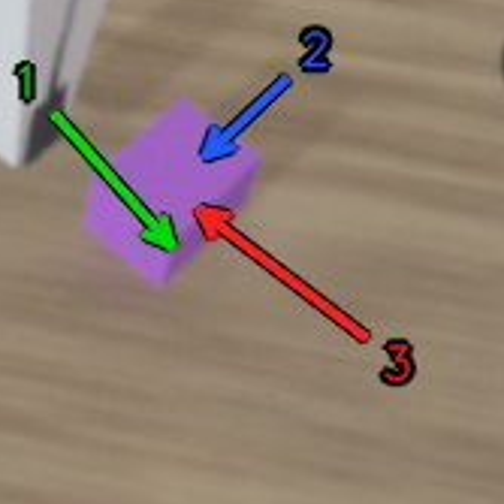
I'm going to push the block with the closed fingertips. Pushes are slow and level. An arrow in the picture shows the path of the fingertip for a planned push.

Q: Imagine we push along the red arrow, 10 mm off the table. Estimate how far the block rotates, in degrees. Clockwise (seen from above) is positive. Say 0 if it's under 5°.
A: 0
